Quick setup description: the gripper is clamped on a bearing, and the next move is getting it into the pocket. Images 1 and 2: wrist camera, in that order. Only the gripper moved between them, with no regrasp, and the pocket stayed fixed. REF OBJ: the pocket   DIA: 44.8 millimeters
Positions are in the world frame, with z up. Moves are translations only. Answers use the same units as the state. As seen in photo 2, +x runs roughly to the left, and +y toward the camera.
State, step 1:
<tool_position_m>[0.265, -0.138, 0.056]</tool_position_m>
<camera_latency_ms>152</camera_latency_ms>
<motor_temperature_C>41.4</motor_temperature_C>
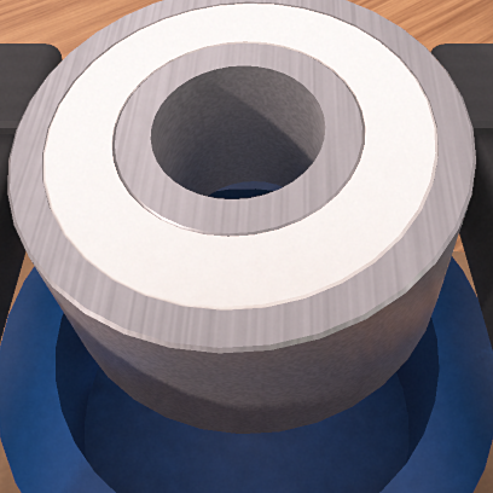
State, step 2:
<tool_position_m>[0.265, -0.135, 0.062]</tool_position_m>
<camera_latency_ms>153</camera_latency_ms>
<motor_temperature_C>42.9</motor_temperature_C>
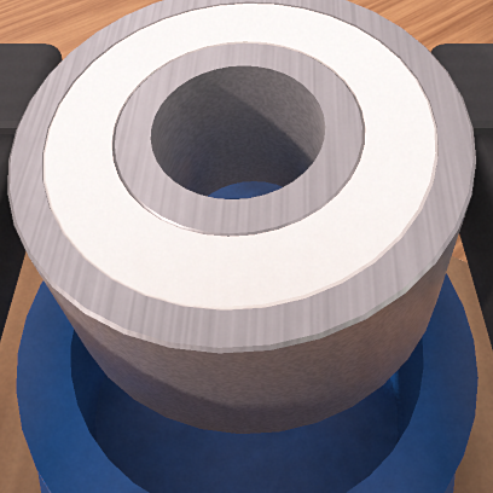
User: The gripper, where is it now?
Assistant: [0.265, -0.135, 0.062]

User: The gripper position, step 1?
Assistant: [0.265, -0.138, 0.056]

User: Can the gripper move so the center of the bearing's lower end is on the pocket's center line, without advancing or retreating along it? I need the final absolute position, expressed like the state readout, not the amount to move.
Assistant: [0.265, -0.131, 0.062]
